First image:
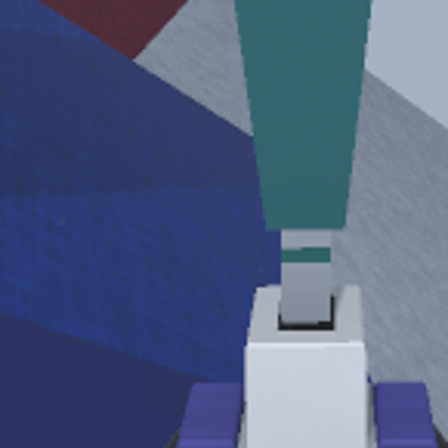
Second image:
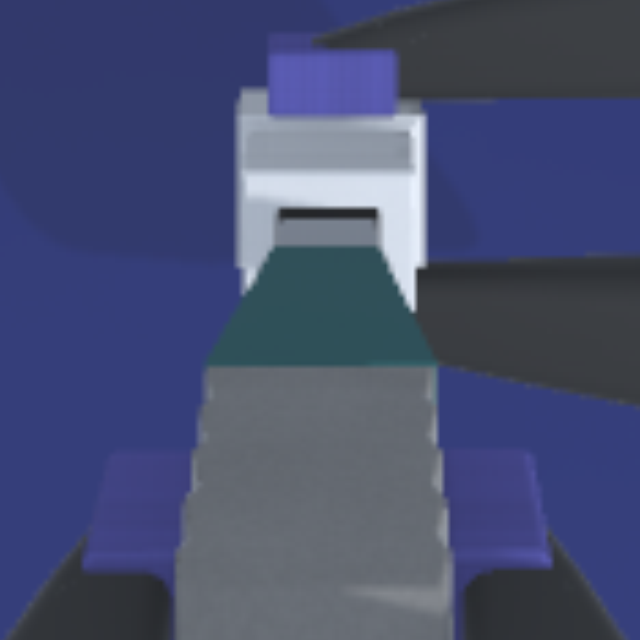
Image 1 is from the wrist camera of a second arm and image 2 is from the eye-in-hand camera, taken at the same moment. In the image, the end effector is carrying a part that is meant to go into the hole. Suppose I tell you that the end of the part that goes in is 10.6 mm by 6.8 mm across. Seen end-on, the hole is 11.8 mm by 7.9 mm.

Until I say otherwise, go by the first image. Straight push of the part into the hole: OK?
Yes. It's lined up and straight, so push it straight in.
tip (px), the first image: (307, 306)
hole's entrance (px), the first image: (307, 312)
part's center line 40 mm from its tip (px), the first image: (304, 20)
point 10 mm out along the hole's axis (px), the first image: (306, 240)
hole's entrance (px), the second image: (328, 243)
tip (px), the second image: (328, 246)
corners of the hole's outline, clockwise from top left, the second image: (275, 208), (380, 208), (381, 278), (276, 279)
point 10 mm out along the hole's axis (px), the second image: (327, 282)
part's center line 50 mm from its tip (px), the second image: (320, 491)
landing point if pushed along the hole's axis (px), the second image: (328, 243)
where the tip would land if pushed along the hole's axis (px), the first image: (307, 312)
